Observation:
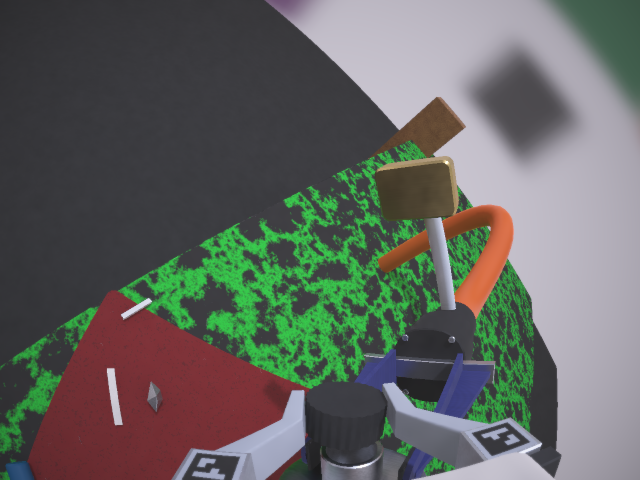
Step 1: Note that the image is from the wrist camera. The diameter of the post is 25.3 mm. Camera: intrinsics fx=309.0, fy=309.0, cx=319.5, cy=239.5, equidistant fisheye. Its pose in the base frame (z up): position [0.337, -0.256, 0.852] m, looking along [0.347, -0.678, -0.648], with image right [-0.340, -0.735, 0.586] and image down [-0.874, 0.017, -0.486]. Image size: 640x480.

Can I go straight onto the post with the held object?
No. Tilt the held object's tail end 6° left, pivoting on its leading end. Shift the held object 2.8 mm right and 3.6 mm closer to the camera. Then push it straight on.

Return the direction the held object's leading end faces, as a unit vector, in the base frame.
[-0.86, 0.08, -0.50]

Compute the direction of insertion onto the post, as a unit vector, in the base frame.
[-0.90, 0.00, -0.43]

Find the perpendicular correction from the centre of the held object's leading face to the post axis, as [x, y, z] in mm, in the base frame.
[-1.9, 0.6, 4.1]

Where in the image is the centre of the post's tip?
[351, 448]

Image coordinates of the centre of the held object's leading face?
[343, 427]

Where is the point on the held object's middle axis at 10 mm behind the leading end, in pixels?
[346, 407]

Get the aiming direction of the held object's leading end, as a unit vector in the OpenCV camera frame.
[-0.06, 1.00, -0.03]

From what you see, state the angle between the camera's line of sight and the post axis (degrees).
53°

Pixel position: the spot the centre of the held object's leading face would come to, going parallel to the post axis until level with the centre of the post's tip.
[344, 443]

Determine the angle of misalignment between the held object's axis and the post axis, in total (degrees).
6°
